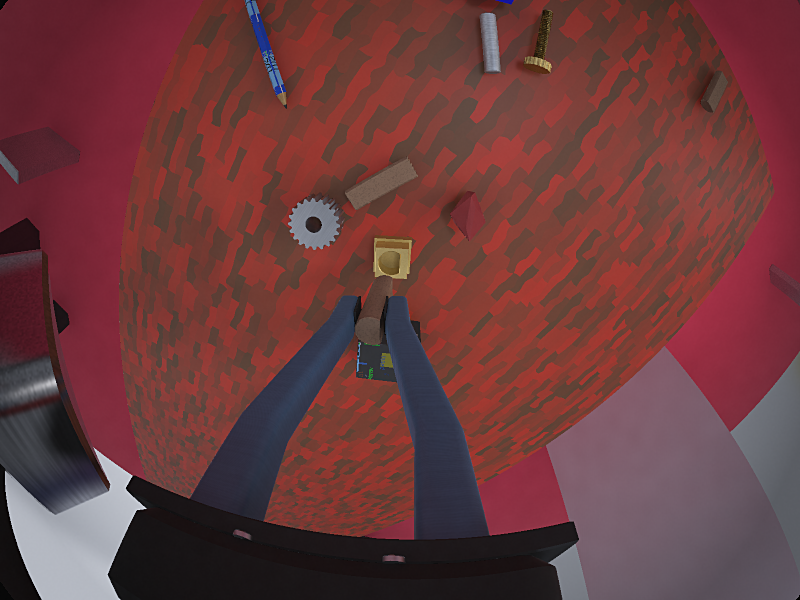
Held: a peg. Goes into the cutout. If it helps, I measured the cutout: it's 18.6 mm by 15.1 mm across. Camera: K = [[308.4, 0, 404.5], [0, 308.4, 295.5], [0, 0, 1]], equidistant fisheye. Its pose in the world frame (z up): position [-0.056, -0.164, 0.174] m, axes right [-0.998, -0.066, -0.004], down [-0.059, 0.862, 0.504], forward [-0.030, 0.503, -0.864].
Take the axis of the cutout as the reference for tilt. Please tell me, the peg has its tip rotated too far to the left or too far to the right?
Too far to the right.
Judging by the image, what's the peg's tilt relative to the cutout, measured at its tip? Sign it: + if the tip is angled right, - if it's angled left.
5°
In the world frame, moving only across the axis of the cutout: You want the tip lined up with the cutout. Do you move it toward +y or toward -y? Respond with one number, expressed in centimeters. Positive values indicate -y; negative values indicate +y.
0.08
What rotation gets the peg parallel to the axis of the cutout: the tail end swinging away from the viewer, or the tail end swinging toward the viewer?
away
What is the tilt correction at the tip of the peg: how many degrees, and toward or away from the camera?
2° toward the camera
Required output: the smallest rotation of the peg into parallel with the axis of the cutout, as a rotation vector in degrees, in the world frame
[-2, -5, 0]
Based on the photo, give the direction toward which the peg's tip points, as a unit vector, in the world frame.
[-0.09, 0.03, -1.00]
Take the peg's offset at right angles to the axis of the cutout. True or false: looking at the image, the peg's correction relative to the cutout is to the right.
True
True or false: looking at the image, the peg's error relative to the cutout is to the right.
False
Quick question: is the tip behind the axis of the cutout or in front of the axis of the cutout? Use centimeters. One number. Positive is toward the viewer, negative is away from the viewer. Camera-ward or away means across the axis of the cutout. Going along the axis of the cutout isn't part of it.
-0.10
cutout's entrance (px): [391, 263]
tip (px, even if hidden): [385, 286]
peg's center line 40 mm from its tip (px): [373, 321]
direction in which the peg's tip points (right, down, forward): [0.09, -0.47, 0.88]
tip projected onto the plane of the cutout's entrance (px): [388, 264]
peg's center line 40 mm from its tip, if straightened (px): [380, 324]
